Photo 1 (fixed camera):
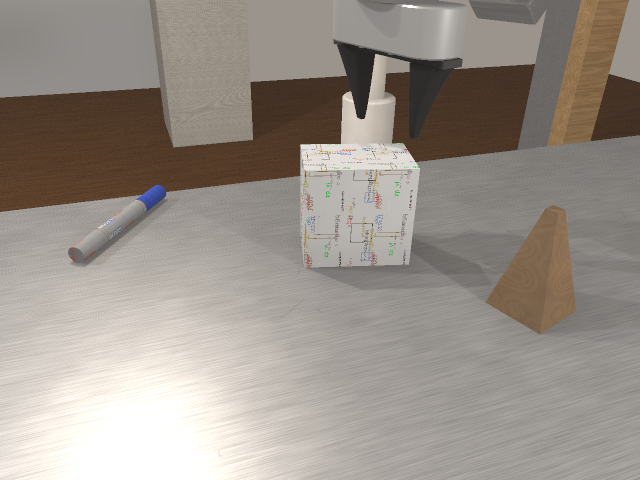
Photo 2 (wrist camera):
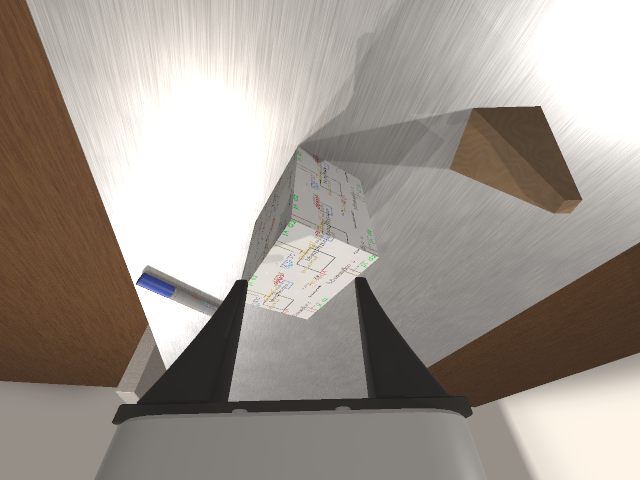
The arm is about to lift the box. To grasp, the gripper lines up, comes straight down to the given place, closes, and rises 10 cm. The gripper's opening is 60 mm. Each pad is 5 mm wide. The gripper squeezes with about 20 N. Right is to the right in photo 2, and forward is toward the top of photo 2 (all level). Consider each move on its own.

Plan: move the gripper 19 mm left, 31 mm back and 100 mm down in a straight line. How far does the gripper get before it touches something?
About 22 mm

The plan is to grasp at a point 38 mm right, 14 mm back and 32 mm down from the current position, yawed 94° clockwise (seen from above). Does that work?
No.

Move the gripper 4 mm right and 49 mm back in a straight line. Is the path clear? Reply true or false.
true

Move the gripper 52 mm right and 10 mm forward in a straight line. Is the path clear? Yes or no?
Yes

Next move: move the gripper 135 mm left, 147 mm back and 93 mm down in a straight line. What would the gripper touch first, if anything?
The box
